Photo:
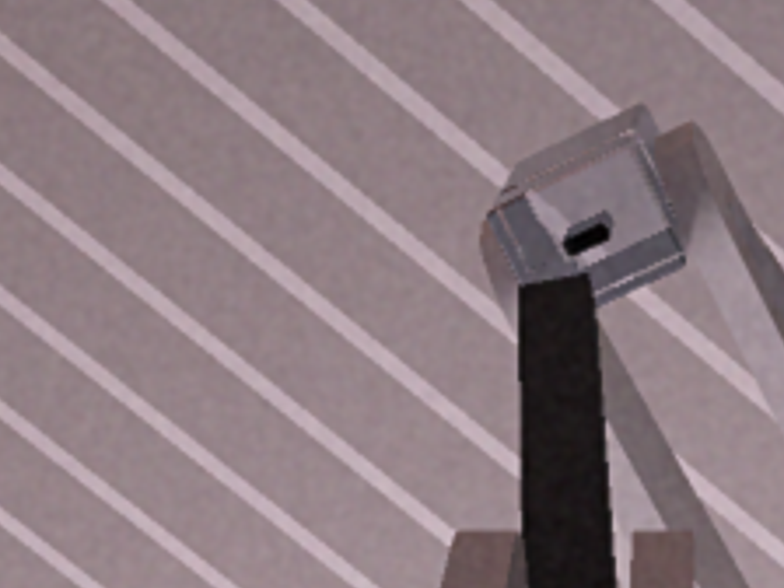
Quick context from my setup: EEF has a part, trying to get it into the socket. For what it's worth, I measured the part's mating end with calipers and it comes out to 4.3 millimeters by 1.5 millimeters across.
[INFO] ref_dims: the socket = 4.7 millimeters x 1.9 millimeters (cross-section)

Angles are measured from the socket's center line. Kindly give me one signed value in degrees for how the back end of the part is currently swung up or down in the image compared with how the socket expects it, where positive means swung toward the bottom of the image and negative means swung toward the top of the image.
+12.5°
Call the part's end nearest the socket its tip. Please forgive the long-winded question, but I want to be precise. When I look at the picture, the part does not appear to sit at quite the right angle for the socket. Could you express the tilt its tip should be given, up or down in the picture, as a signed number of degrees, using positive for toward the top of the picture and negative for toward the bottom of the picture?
-12.5°
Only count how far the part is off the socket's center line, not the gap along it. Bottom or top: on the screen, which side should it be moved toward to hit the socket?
top
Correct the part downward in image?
No
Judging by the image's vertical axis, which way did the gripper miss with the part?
Down
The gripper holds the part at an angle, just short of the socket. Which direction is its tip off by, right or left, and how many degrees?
Left, 6.5 degrees
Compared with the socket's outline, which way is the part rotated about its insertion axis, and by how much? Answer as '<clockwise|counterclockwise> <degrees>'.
clockwise 15.9
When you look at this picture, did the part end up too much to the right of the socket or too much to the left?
left
